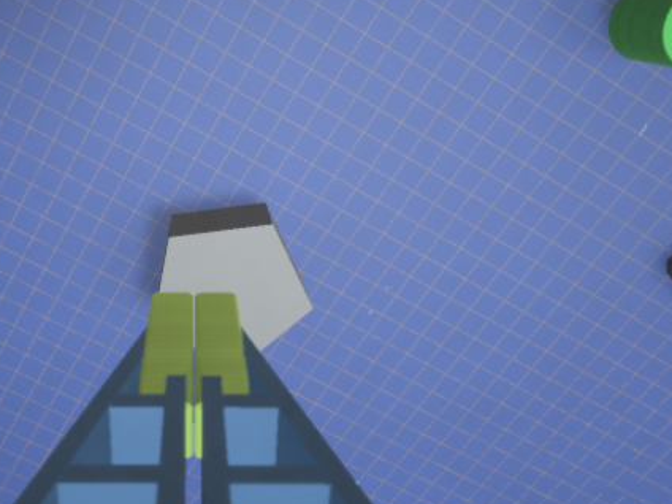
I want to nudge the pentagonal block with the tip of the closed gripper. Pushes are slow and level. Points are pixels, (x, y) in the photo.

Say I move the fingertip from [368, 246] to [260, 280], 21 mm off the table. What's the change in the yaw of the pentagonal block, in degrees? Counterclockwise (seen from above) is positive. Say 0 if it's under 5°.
0
